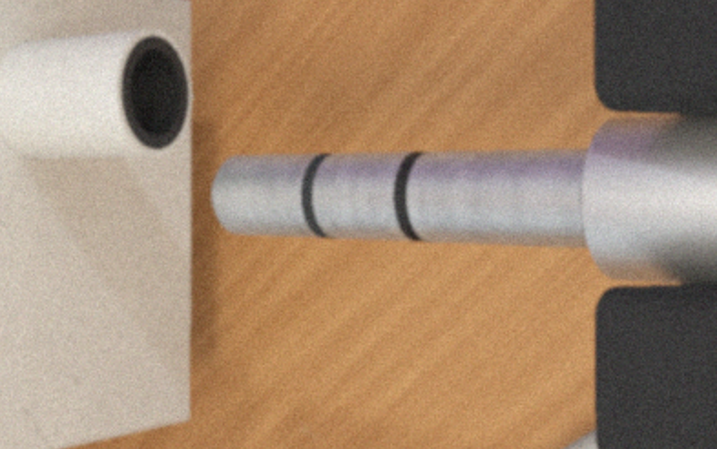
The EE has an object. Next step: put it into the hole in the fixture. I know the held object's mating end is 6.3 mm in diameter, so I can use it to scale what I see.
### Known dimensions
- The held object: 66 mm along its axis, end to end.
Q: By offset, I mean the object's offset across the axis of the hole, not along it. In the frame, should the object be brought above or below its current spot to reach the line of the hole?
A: Above
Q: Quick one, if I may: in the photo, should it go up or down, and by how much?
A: Up, 8.1 mm
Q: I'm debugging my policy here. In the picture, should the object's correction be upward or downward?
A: Upward
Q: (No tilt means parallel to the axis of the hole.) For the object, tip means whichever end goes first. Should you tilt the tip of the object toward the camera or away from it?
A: toward
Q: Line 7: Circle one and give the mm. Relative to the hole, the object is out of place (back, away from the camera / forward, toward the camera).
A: Back, away from the camera, 7.8 mm
